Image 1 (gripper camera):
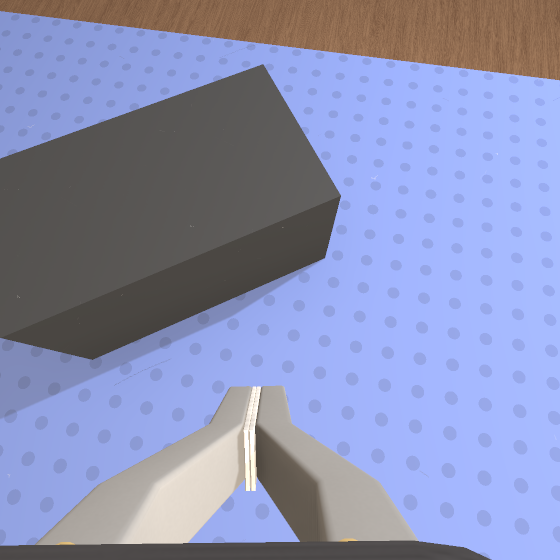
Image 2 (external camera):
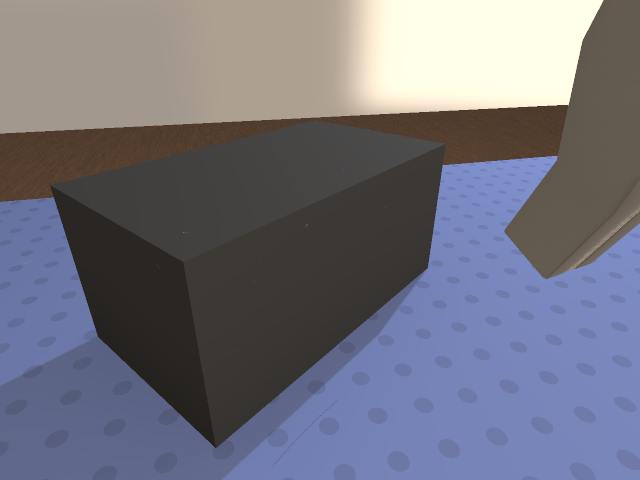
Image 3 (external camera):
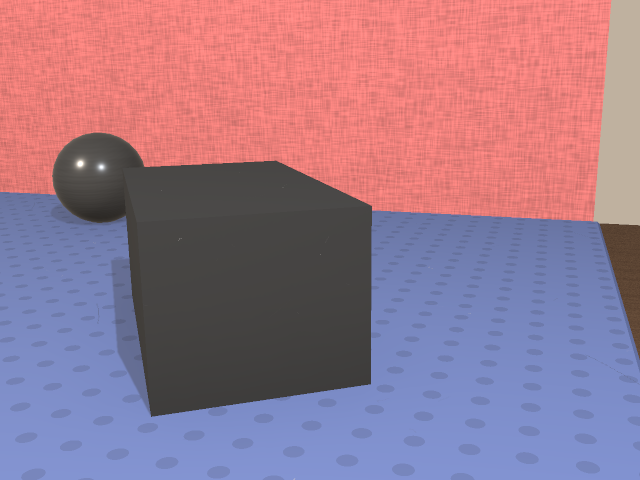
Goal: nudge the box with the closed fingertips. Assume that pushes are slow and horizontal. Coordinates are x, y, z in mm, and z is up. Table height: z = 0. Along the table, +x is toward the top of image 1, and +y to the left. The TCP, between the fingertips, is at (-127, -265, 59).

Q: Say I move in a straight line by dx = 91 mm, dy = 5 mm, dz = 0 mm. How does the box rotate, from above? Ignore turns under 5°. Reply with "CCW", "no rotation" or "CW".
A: CCW

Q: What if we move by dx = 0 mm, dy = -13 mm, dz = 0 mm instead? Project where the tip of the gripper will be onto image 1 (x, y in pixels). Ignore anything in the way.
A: (294, 409)

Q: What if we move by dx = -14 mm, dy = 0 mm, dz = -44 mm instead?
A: (264, 442)

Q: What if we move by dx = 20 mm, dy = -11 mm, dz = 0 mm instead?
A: (289, 351)

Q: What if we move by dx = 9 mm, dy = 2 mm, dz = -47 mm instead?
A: (261, 388)

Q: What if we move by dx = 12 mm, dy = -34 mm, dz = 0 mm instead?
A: (357, 372)

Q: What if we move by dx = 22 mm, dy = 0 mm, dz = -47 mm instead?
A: (265, 359)

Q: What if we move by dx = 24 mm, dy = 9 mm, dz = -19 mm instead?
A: (239, 346)
